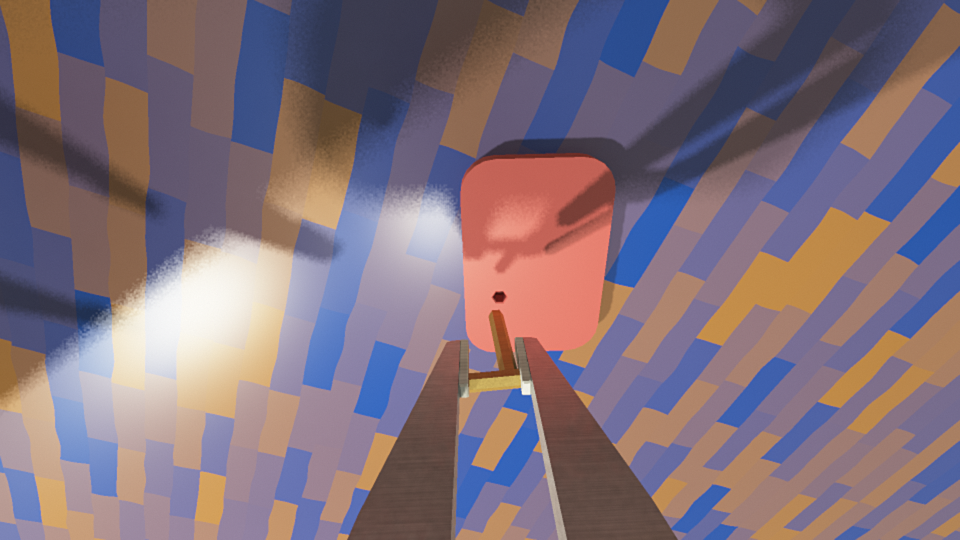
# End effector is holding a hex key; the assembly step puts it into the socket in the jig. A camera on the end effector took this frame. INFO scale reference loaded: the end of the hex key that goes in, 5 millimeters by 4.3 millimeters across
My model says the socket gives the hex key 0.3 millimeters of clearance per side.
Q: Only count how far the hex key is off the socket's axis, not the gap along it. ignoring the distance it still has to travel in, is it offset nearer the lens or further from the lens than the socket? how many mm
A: nearer the lens, 7 mm
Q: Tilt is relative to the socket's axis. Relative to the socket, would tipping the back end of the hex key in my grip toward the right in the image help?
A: No
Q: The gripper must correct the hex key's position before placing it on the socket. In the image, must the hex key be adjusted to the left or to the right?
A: To the right
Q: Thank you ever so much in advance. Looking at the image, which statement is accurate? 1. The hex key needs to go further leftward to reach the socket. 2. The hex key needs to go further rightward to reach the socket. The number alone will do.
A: 2
